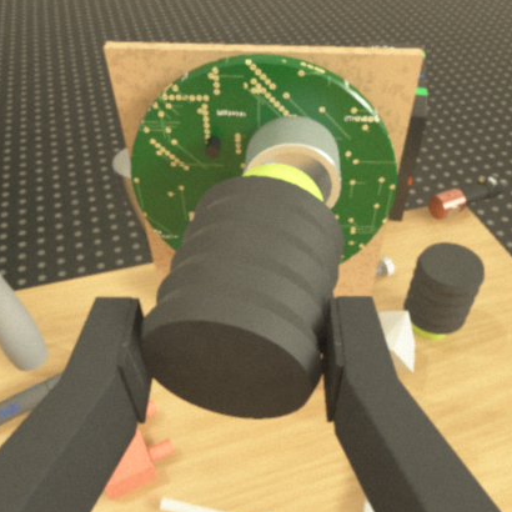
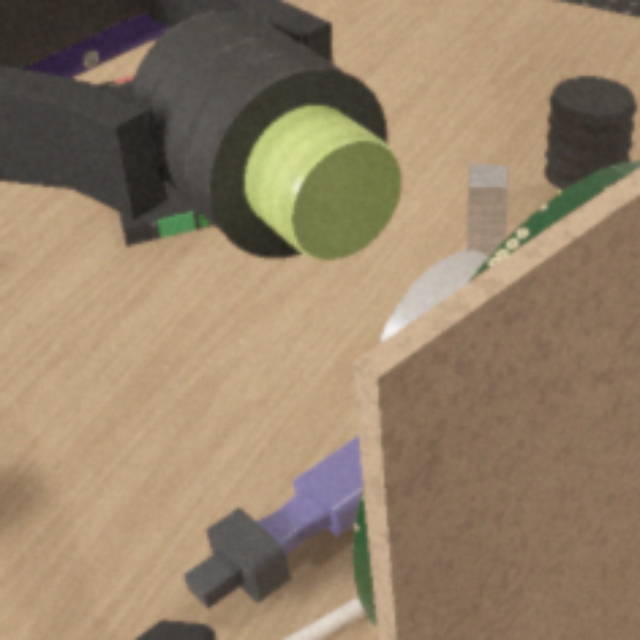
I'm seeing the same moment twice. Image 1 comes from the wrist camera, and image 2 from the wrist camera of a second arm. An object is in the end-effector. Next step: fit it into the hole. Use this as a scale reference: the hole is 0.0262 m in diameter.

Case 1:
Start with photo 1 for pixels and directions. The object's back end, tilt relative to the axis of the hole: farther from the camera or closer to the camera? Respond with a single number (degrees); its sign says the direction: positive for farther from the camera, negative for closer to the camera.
1.6
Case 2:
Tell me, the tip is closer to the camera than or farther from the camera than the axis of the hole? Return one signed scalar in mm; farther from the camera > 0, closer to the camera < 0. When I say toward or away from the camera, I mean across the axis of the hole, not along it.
-14.1
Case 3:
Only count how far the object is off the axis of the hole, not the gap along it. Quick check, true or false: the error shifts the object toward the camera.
True
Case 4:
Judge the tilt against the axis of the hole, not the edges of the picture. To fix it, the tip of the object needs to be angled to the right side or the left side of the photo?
It needs to be angled to the left side.
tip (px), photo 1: (279, 200)
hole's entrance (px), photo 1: (291, 187)
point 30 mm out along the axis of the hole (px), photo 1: (290, 250)
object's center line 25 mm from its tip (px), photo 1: (259, 264)
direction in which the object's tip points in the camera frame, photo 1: [0.20, -0.75, 0.63]
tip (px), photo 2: (348, 201)
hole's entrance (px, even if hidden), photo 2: (438, 334)
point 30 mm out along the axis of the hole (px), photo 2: (320, 262)
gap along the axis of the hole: 25.1 mm
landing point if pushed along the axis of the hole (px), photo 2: (452, 259)
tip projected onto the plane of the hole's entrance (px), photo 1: (281, 149)
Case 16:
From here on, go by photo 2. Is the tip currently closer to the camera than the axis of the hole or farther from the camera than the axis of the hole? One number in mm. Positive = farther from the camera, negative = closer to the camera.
-8.1
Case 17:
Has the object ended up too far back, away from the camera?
No
